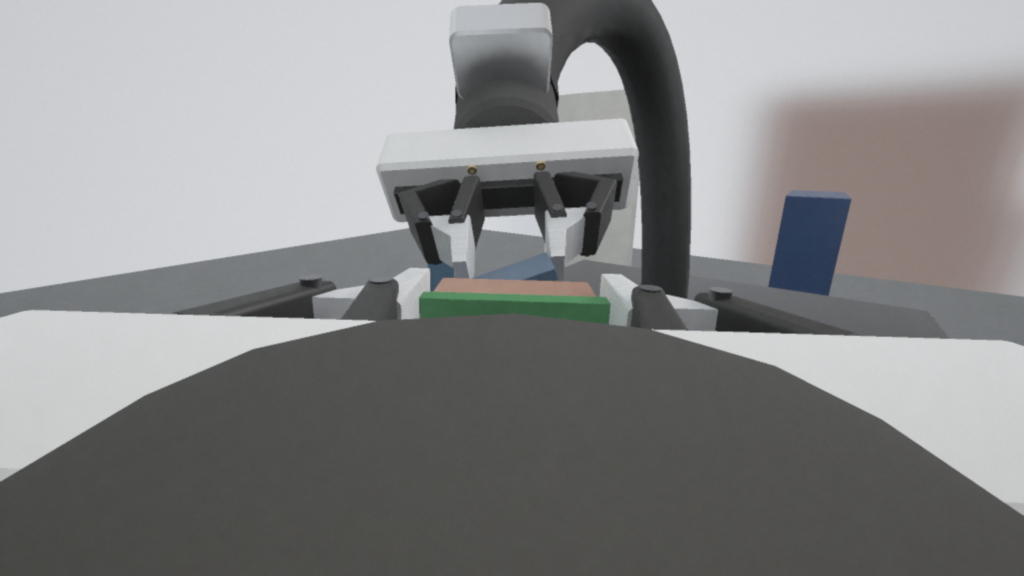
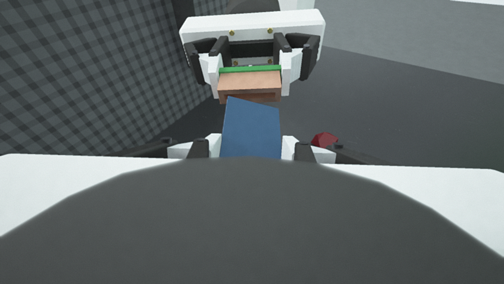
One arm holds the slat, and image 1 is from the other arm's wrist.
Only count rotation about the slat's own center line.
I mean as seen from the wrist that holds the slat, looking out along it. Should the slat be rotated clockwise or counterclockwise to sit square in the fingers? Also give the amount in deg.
16° counterclockwise

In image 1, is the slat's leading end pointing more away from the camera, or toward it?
toward
